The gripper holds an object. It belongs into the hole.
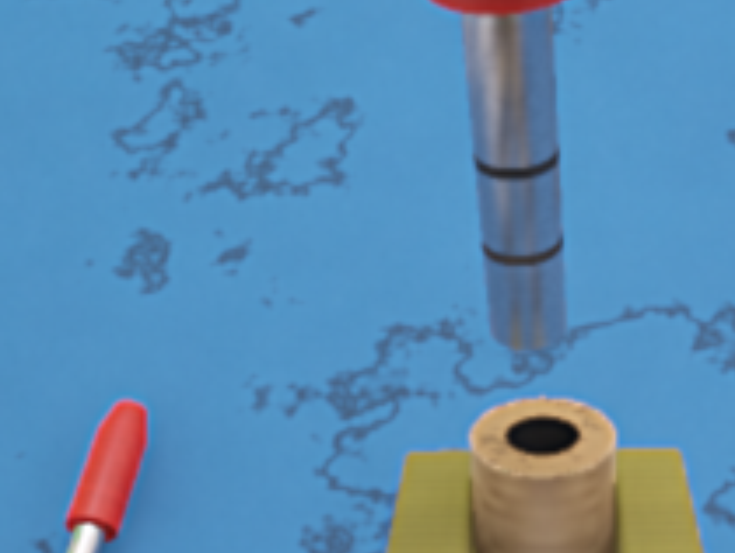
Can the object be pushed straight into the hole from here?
No. Tilt the object's tail end 2° to the right and 9° further from the camera, pivoting on its tip. Move the object 1.0 mm to the right and 0.6 mm further from the camera. Then slide it straight in.

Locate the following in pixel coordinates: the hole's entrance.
[542, 435]

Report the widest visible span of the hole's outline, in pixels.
76

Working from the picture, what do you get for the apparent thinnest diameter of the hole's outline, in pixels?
41

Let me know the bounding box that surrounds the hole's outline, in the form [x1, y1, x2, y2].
[504, 415, 580, 456]

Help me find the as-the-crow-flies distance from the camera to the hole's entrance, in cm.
11.1 cm

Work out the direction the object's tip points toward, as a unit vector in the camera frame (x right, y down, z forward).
[0.06, 0.78, 0.63]

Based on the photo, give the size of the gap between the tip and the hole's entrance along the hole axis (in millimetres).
10.1

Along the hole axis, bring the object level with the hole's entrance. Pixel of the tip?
[530, 439]
